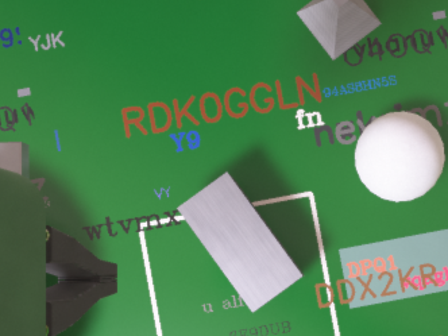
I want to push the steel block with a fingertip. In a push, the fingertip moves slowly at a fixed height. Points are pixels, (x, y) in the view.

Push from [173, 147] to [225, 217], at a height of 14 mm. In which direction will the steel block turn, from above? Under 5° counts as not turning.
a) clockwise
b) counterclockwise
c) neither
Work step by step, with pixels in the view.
In the view, it goes mostly down.
The center of mass is at [243, 243].
The push's line passes through the center of mass.
Pushing down, through the center of mass, slides it with almost no turn.
Answer: c
